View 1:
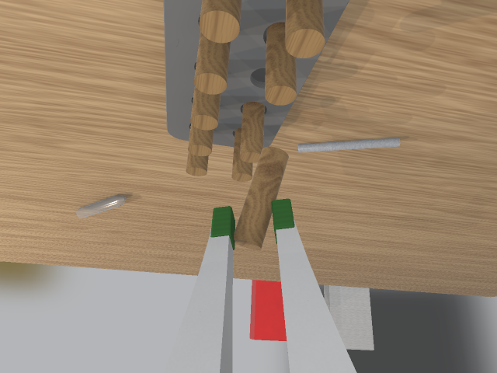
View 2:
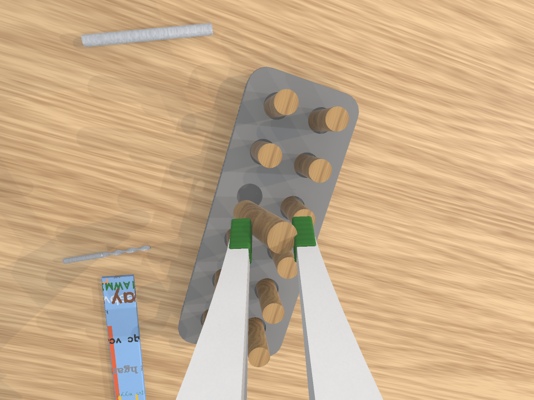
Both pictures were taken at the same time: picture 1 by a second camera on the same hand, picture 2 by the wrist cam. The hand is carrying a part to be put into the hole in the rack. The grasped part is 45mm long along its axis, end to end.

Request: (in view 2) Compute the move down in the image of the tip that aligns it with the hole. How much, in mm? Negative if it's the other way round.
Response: -0.2
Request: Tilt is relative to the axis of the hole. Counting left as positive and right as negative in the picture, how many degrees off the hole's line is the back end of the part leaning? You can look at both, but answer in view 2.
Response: -15°
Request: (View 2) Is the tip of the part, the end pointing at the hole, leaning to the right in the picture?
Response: No
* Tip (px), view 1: [275, 154]
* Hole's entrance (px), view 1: [265, 78]
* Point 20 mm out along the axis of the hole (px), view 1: [264, 110]
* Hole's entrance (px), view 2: [249, 196]
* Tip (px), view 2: [245, 212]
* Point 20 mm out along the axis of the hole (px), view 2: [252, 202]
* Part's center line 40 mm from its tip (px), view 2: [277, 234]
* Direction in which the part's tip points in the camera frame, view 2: [-0.38, -0.19, 0.91]
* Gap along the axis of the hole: 44.7 mm
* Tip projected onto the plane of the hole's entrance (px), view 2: [240, 196]
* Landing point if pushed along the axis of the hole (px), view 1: [276, 78]
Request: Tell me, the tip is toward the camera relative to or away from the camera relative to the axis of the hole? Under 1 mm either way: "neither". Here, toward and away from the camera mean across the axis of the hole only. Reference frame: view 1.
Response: neither
